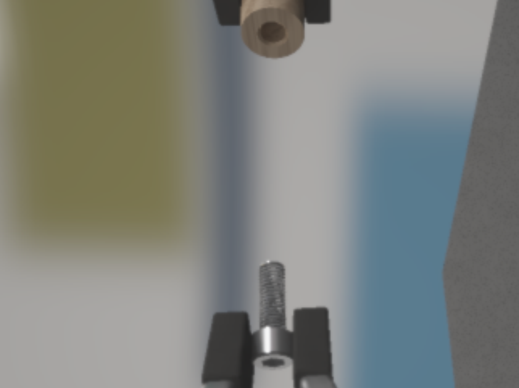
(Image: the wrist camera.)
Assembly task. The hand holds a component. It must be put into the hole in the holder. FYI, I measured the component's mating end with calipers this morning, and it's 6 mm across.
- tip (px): (271, 267)
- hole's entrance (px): (272, 34)
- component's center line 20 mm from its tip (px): (273, 348)
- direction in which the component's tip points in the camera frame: [-0.06, -0.89, 0.45]
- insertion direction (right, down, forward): [-0.04, -0.93, 0.38]
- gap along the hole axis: 69.7 mm
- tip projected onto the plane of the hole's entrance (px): (273, 34)
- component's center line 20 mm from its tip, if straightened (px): (271, 351)

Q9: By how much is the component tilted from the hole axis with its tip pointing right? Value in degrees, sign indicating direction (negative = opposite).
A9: -1

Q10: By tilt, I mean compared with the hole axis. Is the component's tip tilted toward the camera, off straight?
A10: No.
